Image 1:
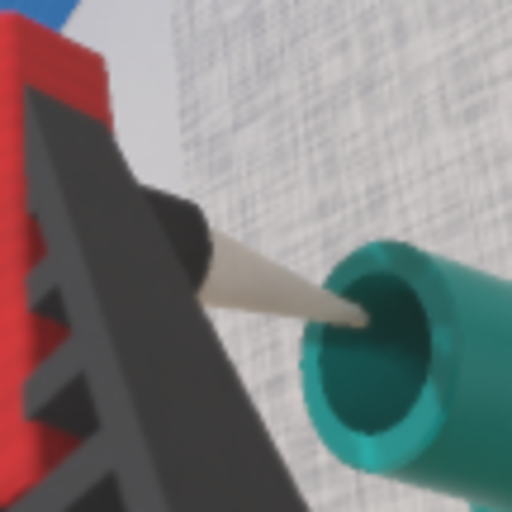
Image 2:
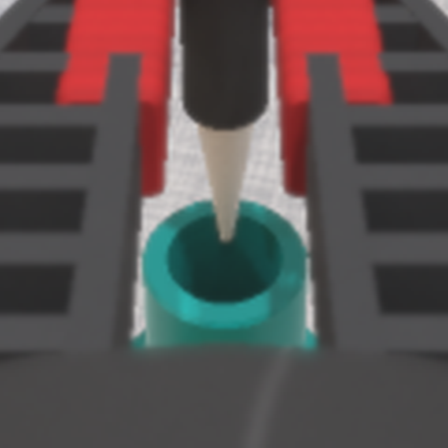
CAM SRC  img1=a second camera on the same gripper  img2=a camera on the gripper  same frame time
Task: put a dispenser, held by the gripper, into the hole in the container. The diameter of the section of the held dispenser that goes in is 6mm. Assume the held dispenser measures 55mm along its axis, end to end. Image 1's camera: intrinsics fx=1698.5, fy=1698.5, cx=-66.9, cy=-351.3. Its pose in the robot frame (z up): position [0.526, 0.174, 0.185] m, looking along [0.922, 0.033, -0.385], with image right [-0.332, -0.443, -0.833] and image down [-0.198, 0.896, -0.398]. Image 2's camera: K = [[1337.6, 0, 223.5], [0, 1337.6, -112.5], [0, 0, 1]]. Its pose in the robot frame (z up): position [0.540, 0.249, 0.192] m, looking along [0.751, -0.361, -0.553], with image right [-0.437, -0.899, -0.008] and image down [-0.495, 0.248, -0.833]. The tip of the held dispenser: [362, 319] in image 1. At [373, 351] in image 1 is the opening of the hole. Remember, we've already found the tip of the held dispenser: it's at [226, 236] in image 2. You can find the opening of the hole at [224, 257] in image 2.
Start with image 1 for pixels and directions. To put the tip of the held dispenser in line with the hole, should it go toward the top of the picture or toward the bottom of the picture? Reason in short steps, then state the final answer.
Tip at [362, 319], hole at [373, 351]
Gap along the axis ≈ 0.2 mm
Pushed straight in, it lands at [363, 319]
Its miss has a component of 27.6 px toward the top of the picture
Scale that way ≈ 14.04 px/mm
Offset = 27.6 / 14.04 = 2.0 mm
=> down
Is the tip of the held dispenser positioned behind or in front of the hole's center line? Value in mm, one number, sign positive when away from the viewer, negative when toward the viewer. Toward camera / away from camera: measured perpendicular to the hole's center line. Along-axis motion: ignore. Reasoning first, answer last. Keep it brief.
Image 1: tip at [362, 319], hole at [373, 351]
Image 2: tip at [226, 236], hole at [224, 257]
Let g be the gap along the axis, d the offset away from image 1's camera, and s the offset downward in image 1
s ≈ -2.0 mm
In image 1 it looks 1.2 mm out along the axis: 0.73 g + 0.69 d + 0.01 s = 1.2
In image 2 it looks 0.2 mm across the axis (right is positive): -0.72 d - 0.7 s = 0.2
Solving: g = 0.1 mm, d = 1.7 mm
=> 1.7
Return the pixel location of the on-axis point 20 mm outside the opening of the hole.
[162, 283]
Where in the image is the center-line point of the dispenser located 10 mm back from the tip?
[261, 285]
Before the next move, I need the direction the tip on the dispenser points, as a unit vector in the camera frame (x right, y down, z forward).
[0.83, 0.40, 0.38]
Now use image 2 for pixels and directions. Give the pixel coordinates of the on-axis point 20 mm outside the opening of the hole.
[223, 106]
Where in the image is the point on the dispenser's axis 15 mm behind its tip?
[225, 126]
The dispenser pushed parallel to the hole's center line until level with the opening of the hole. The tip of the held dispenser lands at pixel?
[226, 237]
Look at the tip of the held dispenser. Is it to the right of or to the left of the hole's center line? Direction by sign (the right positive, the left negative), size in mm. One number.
0.2
